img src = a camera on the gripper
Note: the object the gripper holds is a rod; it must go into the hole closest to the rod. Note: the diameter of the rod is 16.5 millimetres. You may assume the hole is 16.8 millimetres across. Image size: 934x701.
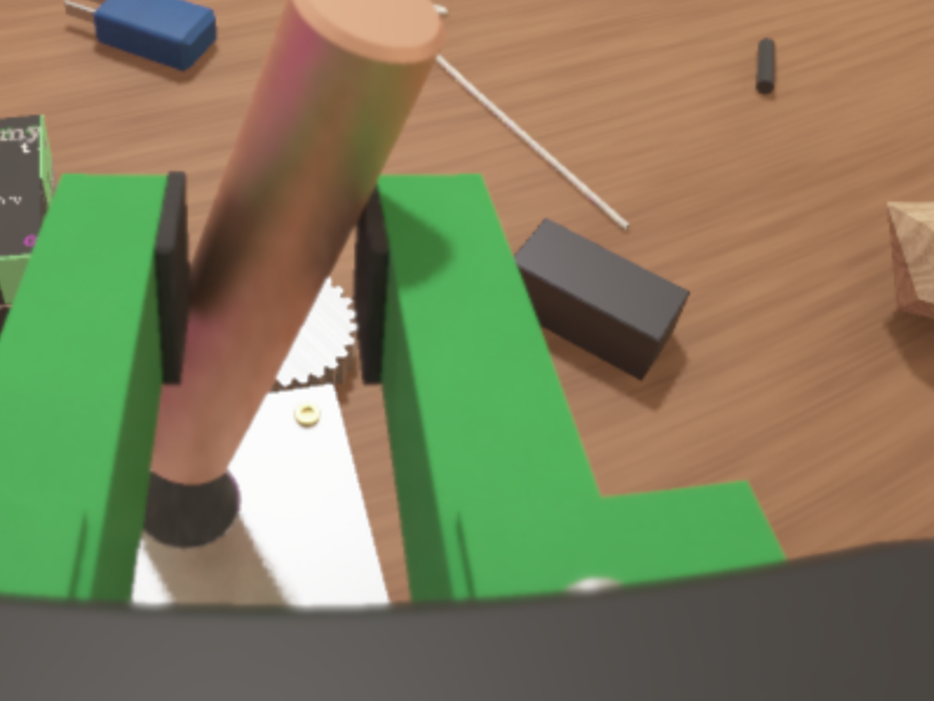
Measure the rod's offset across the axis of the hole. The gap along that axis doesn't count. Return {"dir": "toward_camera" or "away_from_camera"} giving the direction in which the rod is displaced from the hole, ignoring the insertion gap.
{"dir": "away_from_camera"}
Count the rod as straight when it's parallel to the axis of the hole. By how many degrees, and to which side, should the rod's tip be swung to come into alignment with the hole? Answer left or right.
17 degrees, right
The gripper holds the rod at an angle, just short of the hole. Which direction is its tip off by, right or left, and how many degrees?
Left, 17 degrees
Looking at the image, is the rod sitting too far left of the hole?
No
